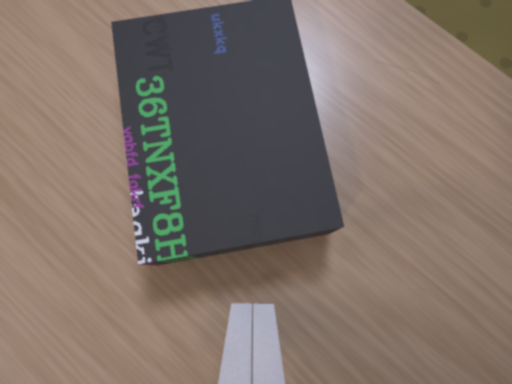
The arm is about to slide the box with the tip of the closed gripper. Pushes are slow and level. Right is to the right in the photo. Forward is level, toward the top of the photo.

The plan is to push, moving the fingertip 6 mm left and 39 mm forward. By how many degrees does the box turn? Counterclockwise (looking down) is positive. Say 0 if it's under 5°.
0
